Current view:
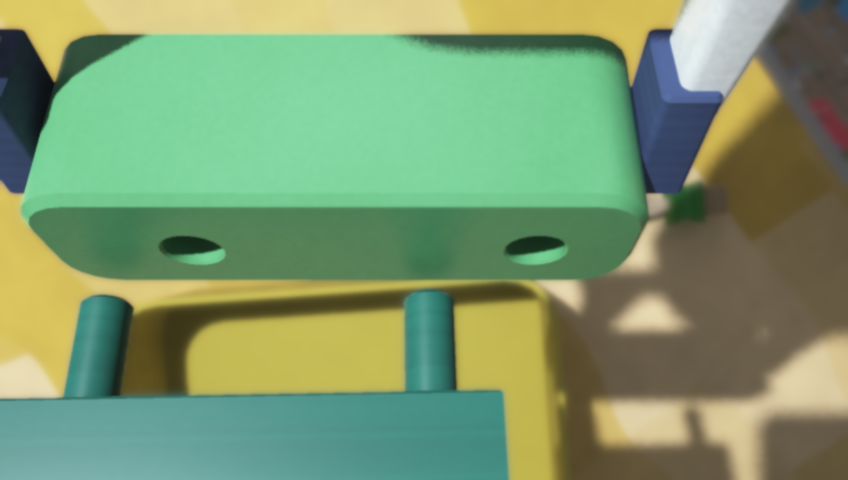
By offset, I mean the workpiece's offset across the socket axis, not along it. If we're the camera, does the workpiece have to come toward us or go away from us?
toward us
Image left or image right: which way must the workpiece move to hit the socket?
Image right
